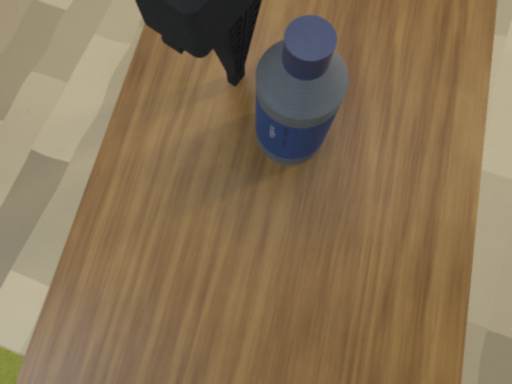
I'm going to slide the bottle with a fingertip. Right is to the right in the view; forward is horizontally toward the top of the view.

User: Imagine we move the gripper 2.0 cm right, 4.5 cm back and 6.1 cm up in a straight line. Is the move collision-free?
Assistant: No
